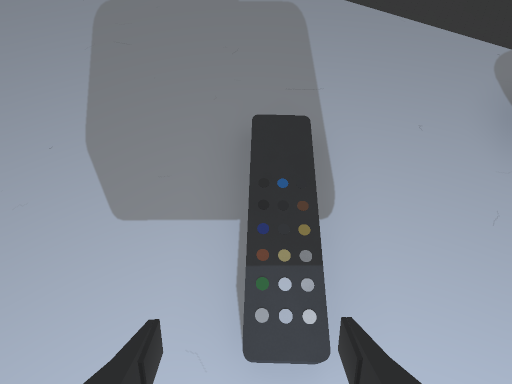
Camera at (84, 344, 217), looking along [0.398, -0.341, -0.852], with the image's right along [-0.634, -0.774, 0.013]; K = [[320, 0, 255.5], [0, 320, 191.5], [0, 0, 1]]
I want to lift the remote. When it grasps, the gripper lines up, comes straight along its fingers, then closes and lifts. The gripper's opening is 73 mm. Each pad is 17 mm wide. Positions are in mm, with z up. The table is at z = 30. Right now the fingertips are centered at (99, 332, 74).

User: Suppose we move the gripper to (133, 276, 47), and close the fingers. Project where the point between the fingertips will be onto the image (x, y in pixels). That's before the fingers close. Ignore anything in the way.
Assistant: (288, 226)

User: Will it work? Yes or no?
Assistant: Yes

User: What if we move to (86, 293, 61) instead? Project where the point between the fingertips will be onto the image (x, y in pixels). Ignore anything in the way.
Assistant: (332, 304)

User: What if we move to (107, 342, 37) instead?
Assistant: (225, 345)

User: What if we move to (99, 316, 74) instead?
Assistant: (278, 309)
